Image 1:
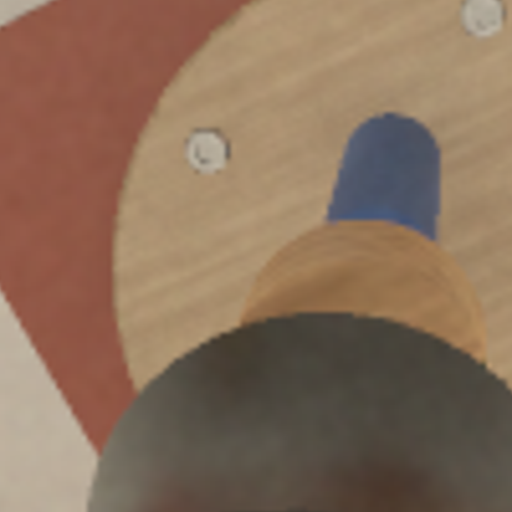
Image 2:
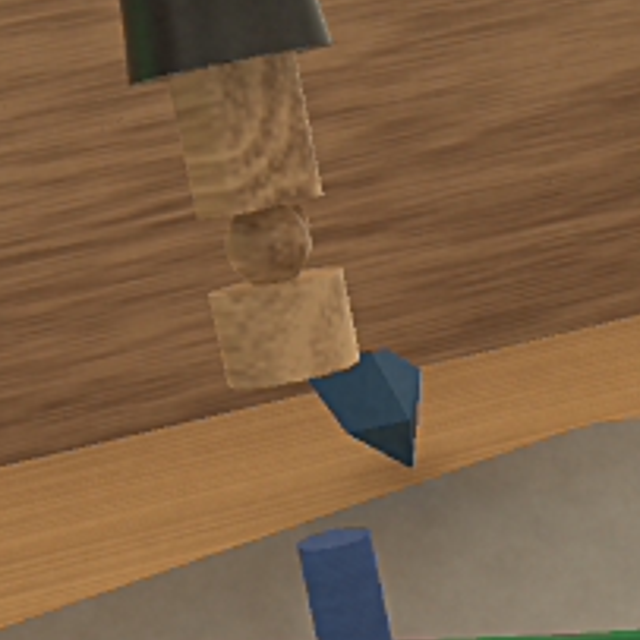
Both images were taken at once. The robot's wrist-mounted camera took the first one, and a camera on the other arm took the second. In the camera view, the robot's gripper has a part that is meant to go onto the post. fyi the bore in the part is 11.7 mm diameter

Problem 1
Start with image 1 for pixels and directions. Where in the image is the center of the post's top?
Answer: (375,267)
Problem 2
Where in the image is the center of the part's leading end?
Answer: (363,339)
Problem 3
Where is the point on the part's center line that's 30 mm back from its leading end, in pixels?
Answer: (344,465)
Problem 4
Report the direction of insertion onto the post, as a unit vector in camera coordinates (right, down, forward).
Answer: [0.00, -0.39, 0.92]
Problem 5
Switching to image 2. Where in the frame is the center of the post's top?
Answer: (333,537)
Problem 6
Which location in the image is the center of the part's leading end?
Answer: (294,372)
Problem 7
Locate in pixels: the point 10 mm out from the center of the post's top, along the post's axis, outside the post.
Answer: (320,474)
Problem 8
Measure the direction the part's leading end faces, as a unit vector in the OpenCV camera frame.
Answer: [0.20, 0.95, 0.23]
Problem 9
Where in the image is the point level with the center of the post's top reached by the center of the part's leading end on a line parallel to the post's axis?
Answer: (328,538)
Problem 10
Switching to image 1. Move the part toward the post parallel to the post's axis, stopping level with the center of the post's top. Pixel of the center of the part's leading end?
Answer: (376,260)
